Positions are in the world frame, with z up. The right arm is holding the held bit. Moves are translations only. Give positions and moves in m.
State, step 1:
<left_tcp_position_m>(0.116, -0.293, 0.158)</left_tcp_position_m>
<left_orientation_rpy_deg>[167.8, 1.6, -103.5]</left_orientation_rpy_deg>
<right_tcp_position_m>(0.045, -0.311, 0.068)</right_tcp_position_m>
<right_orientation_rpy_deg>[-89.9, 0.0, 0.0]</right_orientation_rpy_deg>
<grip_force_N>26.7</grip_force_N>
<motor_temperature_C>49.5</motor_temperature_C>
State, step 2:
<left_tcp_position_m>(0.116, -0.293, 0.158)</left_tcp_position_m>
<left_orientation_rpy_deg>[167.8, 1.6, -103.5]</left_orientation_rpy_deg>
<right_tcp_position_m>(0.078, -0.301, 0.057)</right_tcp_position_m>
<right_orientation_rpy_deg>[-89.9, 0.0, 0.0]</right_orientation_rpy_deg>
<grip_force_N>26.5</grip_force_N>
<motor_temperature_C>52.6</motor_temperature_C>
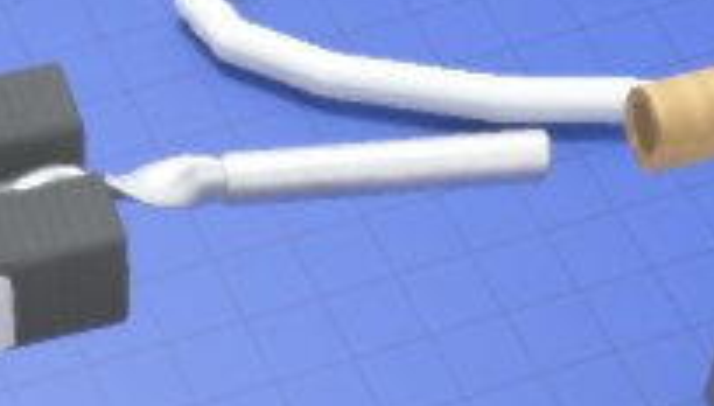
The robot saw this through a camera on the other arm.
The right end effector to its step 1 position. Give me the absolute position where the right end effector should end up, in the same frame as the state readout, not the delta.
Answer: (0.045, -0.311, 0.068)
